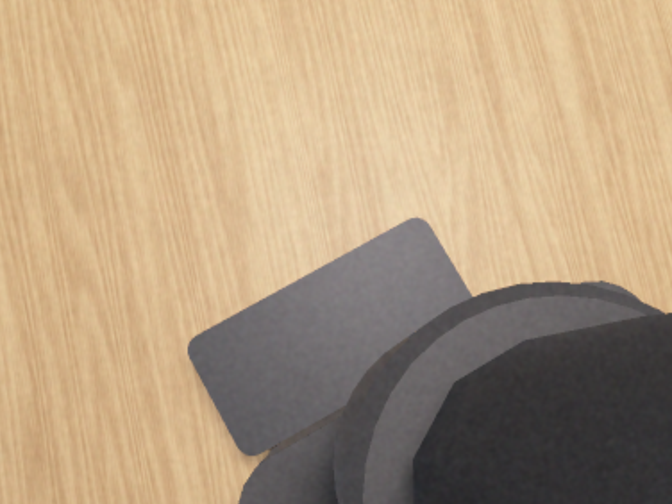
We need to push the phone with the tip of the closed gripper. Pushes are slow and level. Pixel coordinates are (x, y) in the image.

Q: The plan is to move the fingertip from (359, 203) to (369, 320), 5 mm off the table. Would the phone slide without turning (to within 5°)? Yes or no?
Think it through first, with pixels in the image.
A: In the image, it goes mostly down.
The center of mass is at (335, 334).
The push's line passes right of the center of mass.
Pushing down, right of the center of mass, turns it clockwise.
Answer: No
